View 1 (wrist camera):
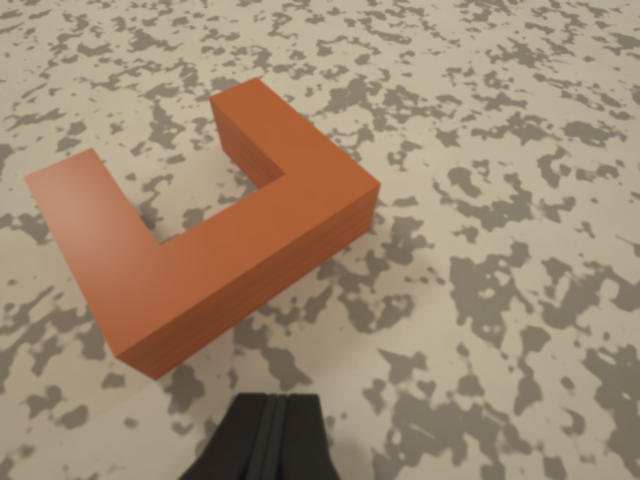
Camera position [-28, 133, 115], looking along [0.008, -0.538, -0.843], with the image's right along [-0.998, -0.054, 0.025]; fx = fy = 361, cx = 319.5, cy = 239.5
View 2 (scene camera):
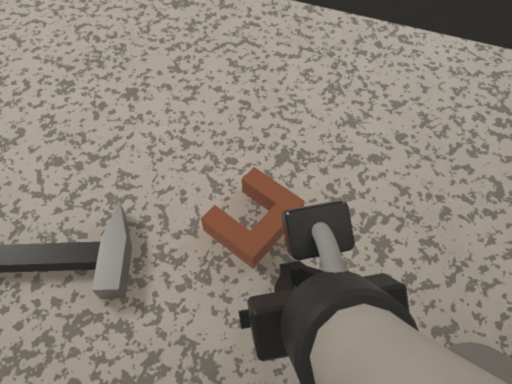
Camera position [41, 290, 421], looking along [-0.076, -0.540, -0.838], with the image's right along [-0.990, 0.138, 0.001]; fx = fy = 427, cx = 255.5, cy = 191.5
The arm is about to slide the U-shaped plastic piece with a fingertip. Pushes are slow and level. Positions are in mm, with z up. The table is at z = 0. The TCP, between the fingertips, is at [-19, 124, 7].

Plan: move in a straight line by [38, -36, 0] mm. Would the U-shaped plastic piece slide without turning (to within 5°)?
No.
